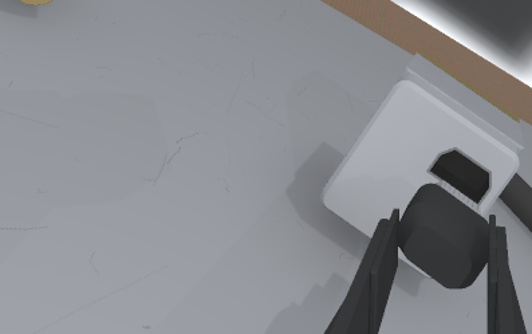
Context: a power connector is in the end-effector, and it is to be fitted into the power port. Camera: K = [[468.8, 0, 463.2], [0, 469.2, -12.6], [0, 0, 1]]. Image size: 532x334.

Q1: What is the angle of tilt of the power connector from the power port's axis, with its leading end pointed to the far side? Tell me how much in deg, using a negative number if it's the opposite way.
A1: +2
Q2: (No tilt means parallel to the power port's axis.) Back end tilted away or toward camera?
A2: toward
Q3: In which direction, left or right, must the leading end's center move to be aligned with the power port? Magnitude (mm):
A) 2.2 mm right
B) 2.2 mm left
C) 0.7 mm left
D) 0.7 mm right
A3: A
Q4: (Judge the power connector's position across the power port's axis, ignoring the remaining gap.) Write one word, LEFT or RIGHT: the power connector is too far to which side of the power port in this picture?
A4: LEFT
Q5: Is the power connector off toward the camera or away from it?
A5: away
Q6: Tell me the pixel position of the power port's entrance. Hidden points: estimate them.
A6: [462, 174]
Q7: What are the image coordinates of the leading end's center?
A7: [452, 207]
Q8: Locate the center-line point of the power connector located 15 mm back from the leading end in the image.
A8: [445, 230]
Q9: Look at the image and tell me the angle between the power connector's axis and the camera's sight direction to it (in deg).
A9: 27
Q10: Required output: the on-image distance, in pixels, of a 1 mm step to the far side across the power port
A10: 2.6
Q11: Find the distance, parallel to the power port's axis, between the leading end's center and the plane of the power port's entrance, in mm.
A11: 18.5 mm
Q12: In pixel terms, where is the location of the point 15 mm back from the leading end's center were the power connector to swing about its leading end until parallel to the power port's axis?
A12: [448, 232]
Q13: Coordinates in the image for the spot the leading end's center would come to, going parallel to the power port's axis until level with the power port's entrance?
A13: [456, 181]
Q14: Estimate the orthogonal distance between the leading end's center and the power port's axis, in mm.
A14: 4.0
